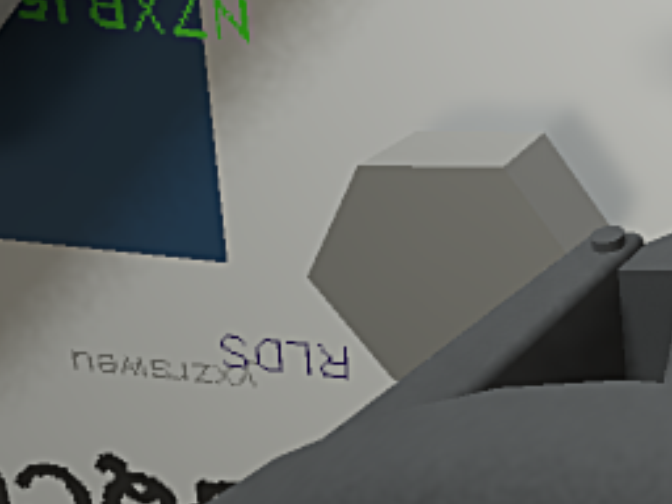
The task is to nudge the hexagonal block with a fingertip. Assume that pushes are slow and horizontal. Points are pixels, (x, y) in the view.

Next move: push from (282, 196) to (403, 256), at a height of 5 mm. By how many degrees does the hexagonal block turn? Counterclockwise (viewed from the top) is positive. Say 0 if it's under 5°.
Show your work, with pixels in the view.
In the view, it goes mostly right.
The center of mass is at (470, 253). Projected to the push's height, it's at (480, 244).
The push's line passes below the center of mass.
Pushing right, below the center of mass, turns it counterclockwise.
Answer: 24
